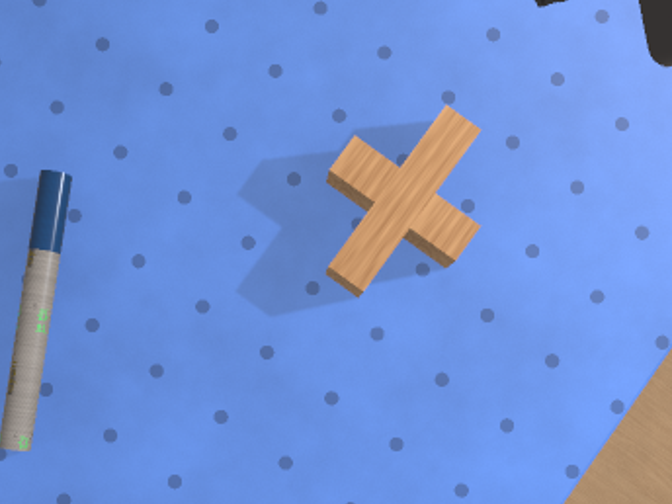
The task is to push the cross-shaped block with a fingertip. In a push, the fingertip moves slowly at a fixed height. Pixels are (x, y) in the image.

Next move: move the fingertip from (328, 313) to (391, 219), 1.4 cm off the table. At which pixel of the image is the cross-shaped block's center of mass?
(401, 203)

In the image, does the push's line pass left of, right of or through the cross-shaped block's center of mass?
Through it

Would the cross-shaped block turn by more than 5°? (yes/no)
no
